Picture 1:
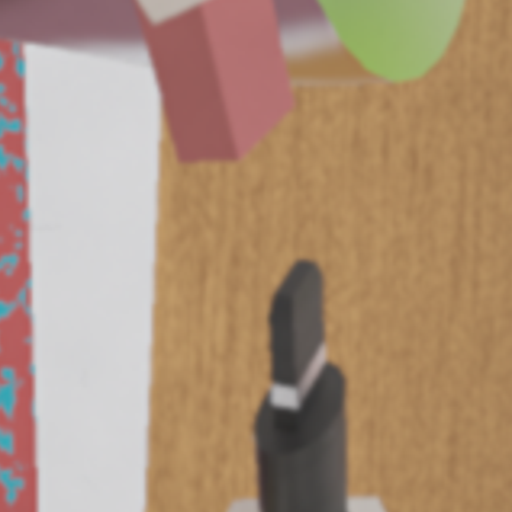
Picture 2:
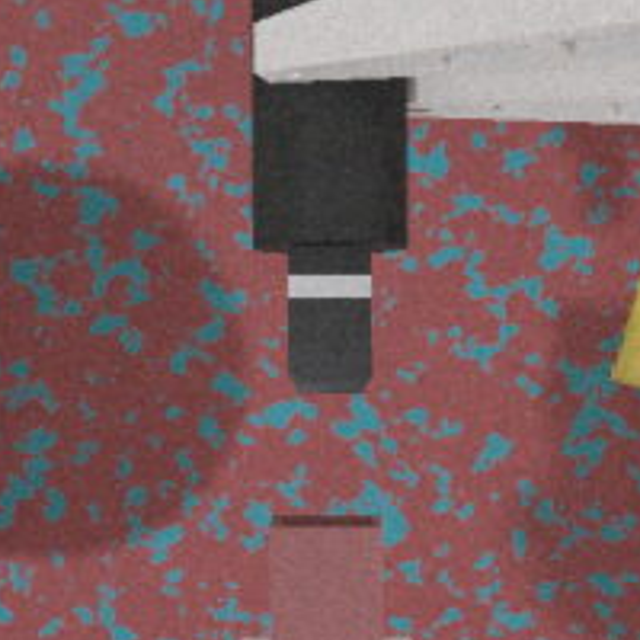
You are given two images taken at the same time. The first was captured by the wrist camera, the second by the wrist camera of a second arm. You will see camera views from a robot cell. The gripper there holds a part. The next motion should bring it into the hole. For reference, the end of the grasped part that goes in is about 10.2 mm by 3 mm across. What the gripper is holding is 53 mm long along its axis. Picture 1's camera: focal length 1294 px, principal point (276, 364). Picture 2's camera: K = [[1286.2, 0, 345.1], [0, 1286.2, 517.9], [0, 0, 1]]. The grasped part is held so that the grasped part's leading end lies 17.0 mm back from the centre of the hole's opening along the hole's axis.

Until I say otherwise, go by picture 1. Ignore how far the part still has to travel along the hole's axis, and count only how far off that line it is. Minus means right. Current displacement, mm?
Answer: -2.4 mm
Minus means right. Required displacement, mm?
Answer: 2.4 mm
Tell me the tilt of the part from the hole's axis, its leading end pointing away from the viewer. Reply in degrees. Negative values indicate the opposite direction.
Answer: -6
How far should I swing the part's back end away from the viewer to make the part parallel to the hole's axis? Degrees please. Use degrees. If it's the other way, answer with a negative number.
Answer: -6
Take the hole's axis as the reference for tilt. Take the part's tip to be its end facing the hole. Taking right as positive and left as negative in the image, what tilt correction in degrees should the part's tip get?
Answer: -9°
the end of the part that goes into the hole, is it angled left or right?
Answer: right
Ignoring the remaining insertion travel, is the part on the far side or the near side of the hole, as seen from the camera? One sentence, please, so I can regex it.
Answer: It is on the near side.
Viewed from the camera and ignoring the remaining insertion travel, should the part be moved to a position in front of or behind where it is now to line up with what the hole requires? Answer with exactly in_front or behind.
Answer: behind
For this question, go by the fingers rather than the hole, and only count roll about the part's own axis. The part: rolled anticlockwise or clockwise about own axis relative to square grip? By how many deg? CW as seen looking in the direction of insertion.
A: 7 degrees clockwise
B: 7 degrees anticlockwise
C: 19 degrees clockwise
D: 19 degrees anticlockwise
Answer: D
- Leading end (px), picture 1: (295, 276)
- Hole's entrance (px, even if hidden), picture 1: (238, 133)
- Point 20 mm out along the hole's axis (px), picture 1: (277, 296)
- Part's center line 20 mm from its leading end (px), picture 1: (301, 419)
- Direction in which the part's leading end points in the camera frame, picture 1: [-0.04, -0.82, -0.57]
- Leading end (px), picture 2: (330, 393)
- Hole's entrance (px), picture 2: (326, 521)
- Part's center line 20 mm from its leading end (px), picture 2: (330, 231)
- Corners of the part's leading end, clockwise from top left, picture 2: (298, 392), (361, 392), (362, 393), (300, 394)
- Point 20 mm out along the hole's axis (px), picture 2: (325, 366)
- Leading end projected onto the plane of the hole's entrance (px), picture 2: (330, 526)
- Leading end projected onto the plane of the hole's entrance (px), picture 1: (262, 135)
